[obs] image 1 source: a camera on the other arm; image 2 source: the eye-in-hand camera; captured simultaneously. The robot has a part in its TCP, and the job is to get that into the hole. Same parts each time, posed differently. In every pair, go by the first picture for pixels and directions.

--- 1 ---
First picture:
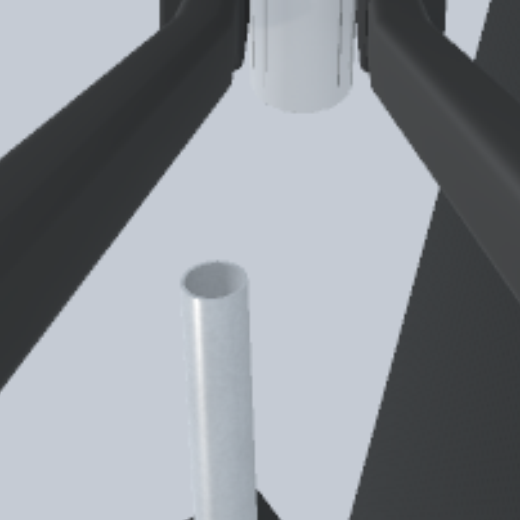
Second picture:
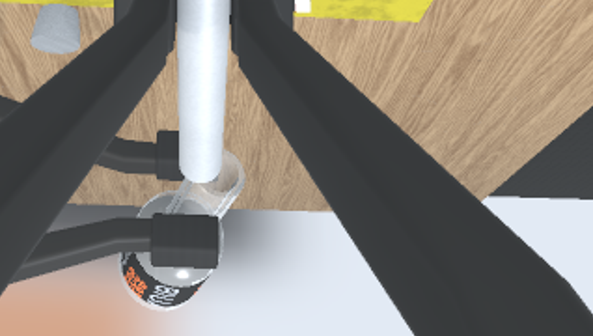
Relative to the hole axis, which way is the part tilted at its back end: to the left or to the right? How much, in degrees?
2° right
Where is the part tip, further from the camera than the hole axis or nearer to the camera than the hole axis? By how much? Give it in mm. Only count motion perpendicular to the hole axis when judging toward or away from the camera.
10.7 mm nearer
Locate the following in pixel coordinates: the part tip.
(214, 280)

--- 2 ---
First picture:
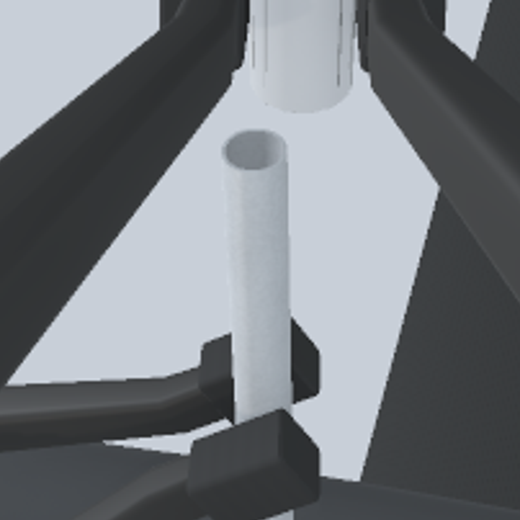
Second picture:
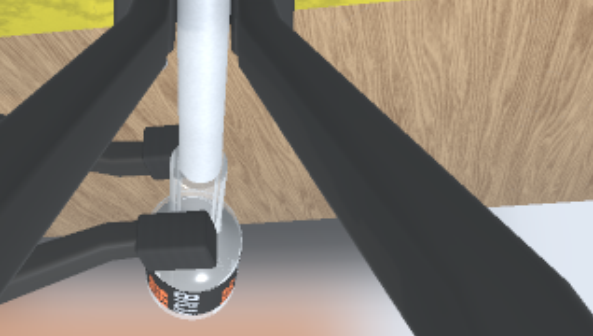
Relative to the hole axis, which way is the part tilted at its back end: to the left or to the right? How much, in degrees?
1° right
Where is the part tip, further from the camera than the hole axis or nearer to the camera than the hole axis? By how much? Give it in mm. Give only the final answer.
0.2 mm further
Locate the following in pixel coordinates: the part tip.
(254, 150)

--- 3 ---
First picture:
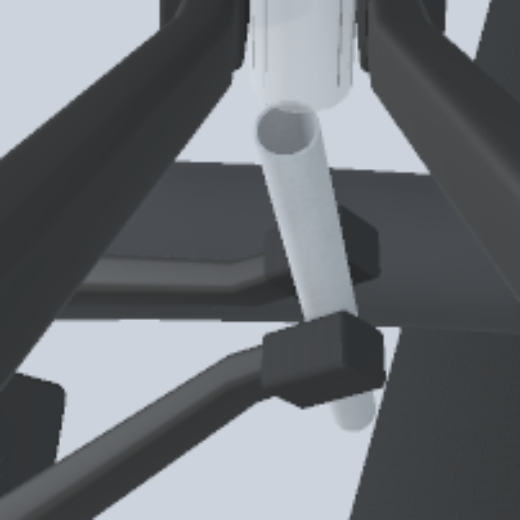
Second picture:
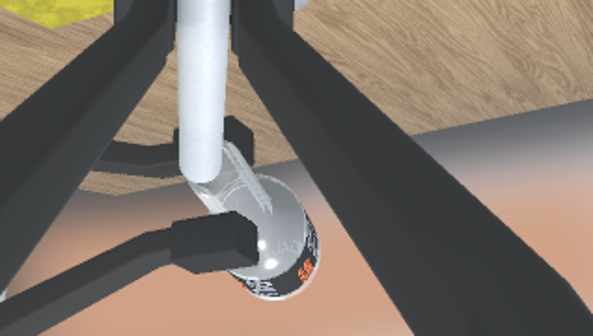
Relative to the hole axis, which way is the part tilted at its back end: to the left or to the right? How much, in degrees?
8° right
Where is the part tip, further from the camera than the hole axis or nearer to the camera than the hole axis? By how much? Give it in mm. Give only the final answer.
0.9 mm nearer
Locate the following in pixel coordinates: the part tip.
(286, 128)

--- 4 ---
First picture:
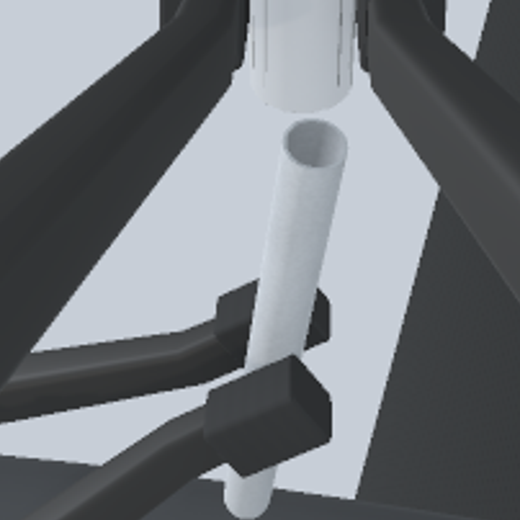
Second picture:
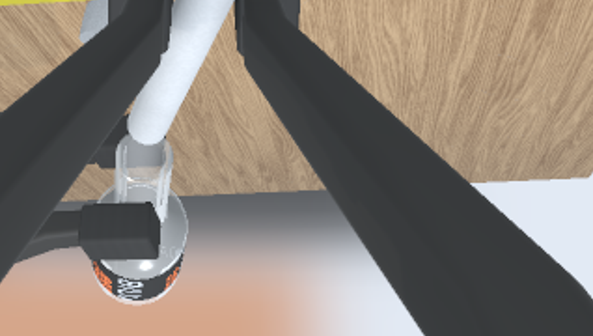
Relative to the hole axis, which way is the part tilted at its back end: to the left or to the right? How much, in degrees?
6° left
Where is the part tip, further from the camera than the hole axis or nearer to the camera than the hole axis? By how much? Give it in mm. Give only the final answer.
0.2 mm further
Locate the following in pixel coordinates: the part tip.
(315, 143)
